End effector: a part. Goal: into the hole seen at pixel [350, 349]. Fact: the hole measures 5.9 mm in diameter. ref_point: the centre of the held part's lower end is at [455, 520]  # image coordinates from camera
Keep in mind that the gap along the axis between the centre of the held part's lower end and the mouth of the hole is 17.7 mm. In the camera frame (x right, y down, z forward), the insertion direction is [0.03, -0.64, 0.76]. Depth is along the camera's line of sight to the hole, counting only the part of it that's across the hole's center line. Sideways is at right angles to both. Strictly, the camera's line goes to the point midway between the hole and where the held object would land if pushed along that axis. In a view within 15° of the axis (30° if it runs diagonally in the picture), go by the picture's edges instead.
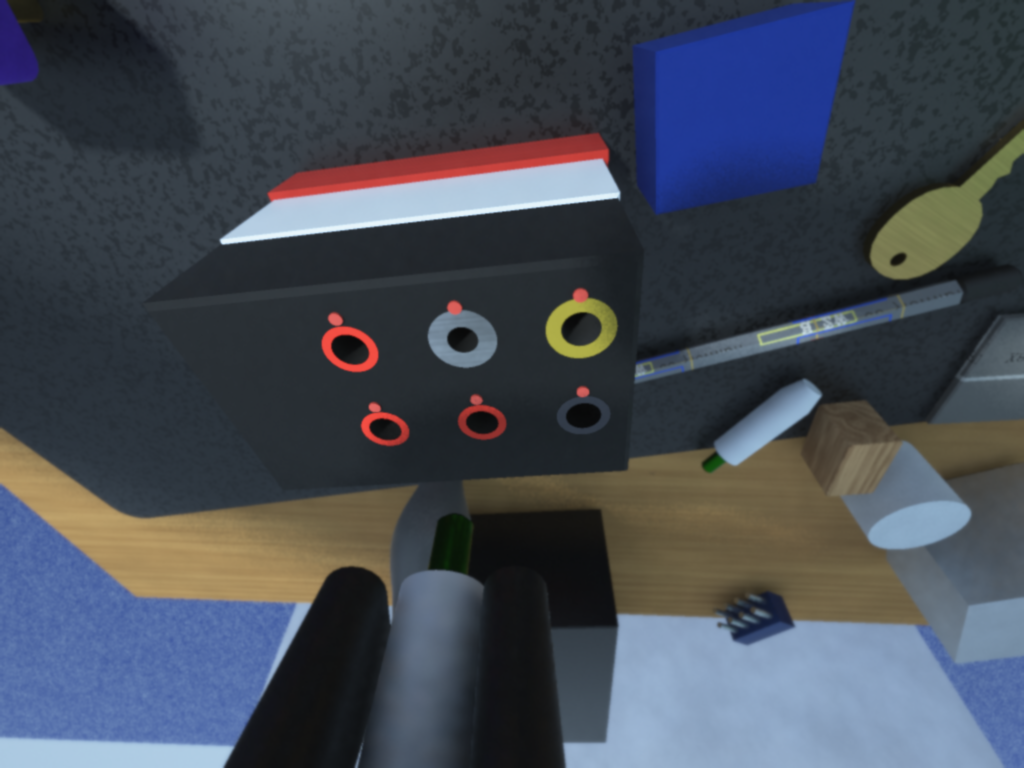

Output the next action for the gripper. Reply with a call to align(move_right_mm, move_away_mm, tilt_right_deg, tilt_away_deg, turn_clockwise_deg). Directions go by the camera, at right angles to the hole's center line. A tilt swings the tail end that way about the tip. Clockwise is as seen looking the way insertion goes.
align(-22.5, -11.7, 1, 2, 0)
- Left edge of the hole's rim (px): [331, 344]
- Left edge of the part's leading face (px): [443, 517]
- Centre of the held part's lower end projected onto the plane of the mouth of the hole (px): [467, 434]
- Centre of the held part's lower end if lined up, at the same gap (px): [306, 433]
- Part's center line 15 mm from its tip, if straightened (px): [441, 626]
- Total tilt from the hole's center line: 2 degrees
